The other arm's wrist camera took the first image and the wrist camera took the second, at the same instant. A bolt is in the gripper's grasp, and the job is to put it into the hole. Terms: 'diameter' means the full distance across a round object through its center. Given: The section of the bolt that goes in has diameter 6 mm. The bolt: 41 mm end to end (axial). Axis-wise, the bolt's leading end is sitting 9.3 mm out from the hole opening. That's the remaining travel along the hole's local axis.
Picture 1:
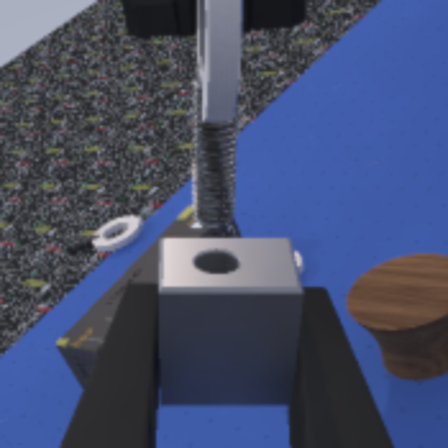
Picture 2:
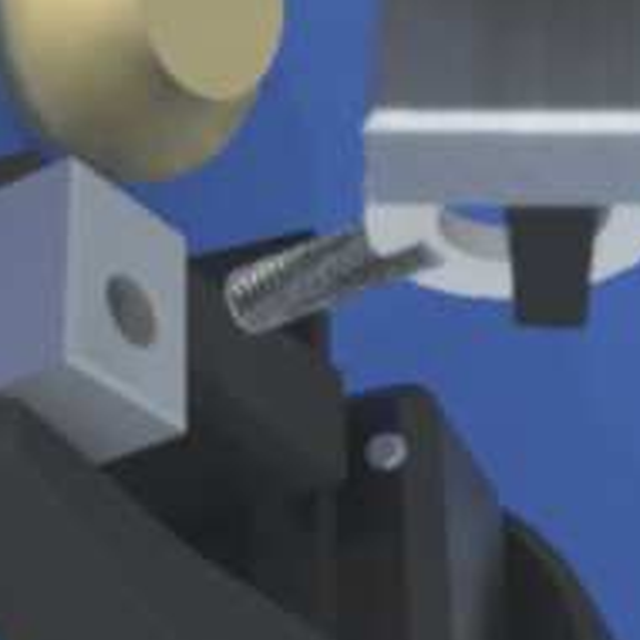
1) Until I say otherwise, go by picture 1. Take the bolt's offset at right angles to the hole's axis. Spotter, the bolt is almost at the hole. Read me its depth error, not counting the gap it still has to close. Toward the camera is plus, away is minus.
+3.8 mm
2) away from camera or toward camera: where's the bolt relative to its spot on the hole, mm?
toward camera, 3.8 mm
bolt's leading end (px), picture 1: (213, 218)
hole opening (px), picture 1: (217, 261)
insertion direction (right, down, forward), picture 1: [0.01, 0.80, 0.60]
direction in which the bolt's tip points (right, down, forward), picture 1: [0.03, 0.79, 0.61]
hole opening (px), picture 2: (134, 309)
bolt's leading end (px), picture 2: (244, 302)
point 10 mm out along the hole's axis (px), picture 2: (224, 272)
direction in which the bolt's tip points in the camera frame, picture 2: [-0.88, 0.27, 0.39]
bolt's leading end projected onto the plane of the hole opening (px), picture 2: (161, 335)
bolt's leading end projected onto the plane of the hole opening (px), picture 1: (212, 274)
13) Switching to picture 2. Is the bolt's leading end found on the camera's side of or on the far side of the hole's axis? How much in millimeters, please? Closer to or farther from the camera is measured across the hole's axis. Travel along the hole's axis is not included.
far side, 2.4 mm
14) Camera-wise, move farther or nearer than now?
Nearer
